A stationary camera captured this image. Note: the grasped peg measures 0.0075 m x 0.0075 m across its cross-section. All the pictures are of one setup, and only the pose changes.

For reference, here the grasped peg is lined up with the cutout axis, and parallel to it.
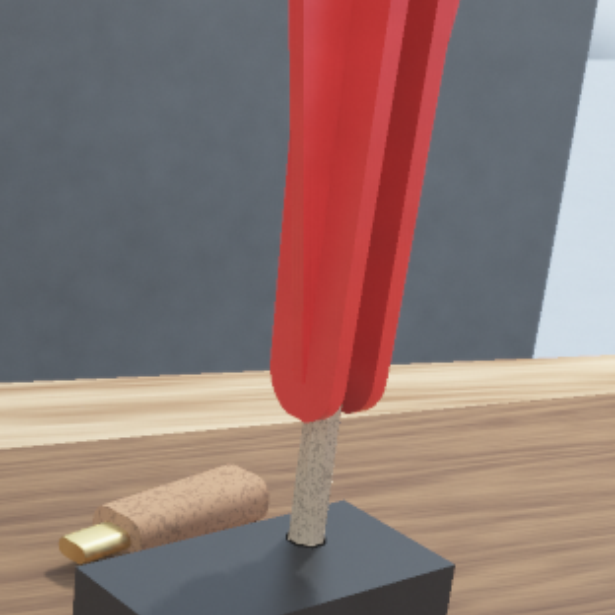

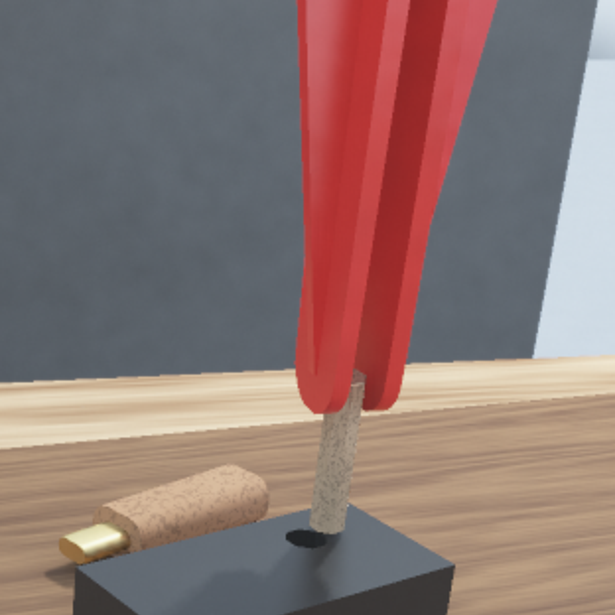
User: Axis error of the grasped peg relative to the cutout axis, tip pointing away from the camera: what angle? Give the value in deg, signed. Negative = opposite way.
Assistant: 7.4
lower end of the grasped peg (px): x=326, y=524
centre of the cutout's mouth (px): x=306, y=538
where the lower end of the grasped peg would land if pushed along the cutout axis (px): x=325, y=530

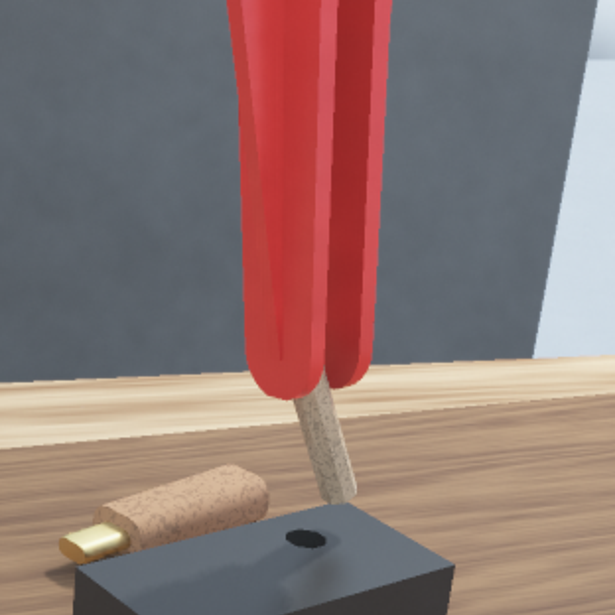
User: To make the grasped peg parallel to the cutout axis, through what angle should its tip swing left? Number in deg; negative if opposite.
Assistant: 17.5
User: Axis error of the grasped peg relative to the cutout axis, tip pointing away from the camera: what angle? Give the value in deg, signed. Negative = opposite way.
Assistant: 19.9
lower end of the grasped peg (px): x=339, y=492
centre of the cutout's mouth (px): x=306, y=538
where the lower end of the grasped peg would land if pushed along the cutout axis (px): x=334, y=526

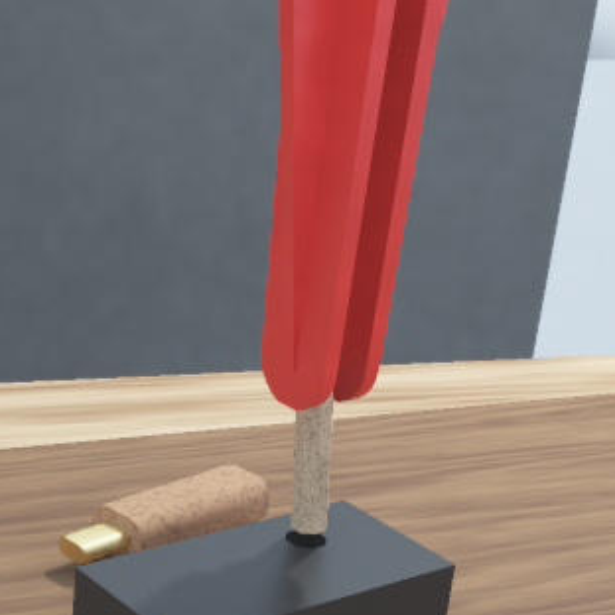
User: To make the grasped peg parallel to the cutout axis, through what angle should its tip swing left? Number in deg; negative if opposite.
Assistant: 4.2
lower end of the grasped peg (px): x=308, y=526
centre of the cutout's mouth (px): x=306, y=538
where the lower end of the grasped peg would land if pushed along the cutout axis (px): x=307, y=536

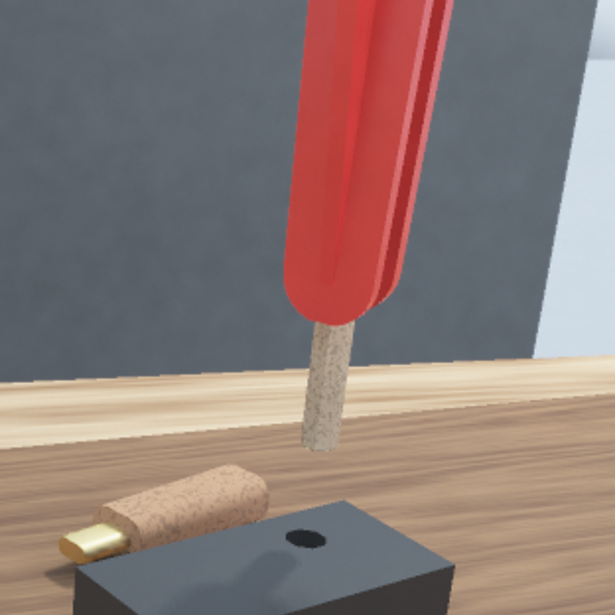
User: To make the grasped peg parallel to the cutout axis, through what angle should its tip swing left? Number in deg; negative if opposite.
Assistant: 0.0
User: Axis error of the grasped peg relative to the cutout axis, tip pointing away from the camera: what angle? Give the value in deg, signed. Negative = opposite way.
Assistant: 0.0
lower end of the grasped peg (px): x=318, y=444
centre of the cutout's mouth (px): x=306, y=538
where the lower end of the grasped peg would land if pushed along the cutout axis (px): x=307, y=531

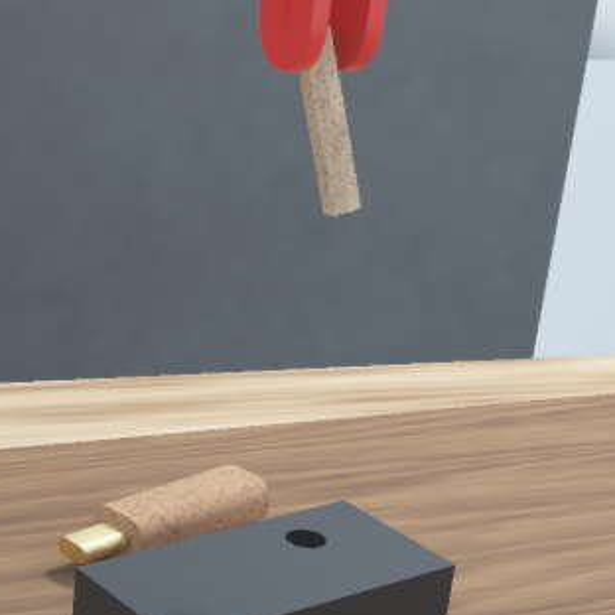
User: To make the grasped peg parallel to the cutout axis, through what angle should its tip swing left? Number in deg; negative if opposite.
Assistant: 16.4
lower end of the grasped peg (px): x=342, y=209
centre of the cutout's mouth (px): x=306, y=538
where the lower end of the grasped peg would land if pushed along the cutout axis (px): x=302, y=517

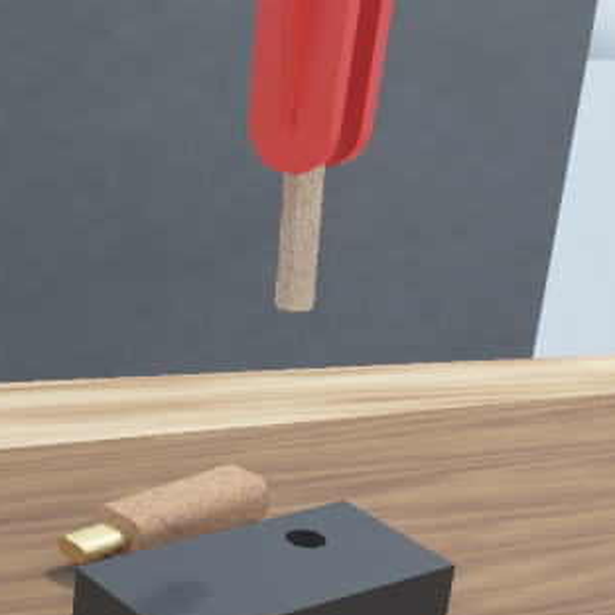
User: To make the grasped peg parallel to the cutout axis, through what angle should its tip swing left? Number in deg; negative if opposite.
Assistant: 2.5
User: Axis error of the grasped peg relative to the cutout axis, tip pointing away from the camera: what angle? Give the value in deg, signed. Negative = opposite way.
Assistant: -1.2
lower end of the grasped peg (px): x=294, y=306
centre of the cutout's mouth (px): x=306, y=538
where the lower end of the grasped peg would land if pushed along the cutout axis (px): x=268, y=519

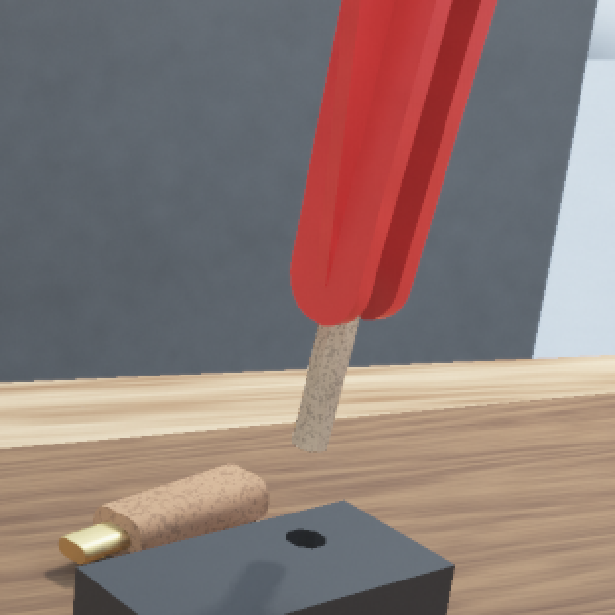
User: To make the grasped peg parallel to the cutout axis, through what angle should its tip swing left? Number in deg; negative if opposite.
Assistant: -5.7
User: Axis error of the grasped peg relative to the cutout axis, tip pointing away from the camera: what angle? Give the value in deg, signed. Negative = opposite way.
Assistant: 2.6
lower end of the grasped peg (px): x=309, y=444
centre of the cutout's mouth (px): x=306, y=538
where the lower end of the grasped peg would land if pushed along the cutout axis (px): x=297, y=538
